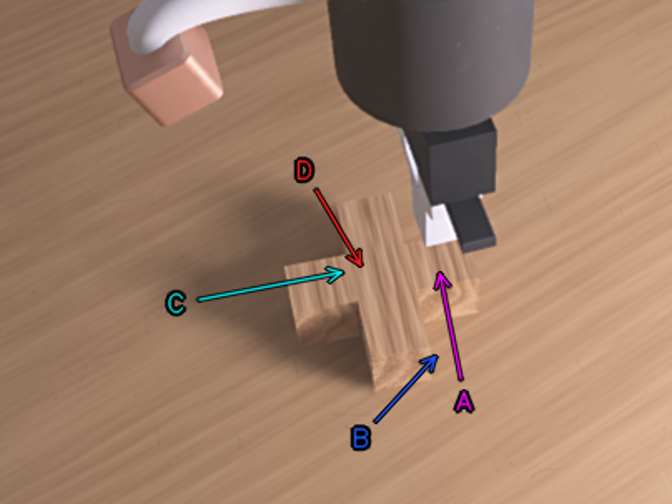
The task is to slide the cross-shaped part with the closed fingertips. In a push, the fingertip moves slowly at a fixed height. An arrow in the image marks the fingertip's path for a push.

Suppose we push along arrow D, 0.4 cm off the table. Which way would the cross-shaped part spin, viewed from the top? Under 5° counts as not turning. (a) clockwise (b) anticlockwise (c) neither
c

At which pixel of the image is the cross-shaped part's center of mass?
(383, 289)

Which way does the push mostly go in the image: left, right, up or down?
down
